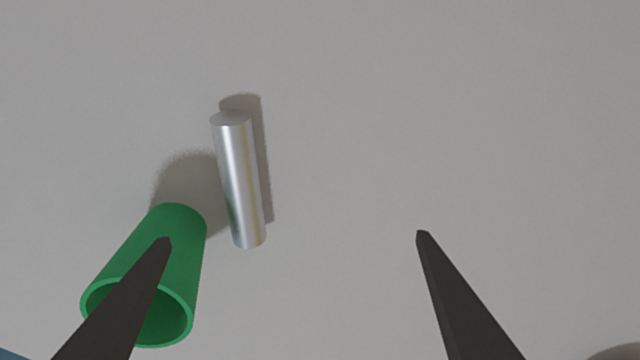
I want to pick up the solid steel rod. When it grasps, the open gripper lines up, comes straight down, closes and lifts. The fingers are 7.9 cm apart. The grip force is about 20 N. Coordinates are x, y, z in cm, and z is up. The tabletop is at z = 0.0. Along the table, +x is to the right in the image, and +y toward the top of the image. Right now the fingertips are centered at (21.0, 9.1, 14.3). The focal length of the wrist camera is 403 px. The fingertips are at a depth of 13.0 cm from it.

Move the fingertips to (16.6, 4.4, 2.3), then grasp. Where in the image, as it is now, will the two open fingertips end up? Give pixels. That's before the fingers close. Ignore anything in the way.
(171, 167) and (296, 163)

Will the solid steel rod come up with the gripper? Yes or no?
No

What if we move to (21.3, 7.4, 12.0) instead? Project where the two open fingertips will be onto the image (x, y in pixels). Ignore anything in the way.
(204, 233) and (405, 228)

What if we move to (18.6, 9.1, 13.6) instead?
(104, 226) and (338, 220)

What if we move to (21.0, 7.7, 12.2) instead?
(194, 231) and (399, 226)

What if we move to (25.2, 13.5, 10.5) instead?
(298, 68) and (530, 62)

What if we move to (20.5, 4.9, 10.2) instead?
(203, 247) and (373, 242)

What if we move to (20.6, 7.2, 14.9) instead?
(164, 295) and (399, 289)

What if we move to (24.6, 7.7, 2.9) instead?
(296, 124) and (433, 120)
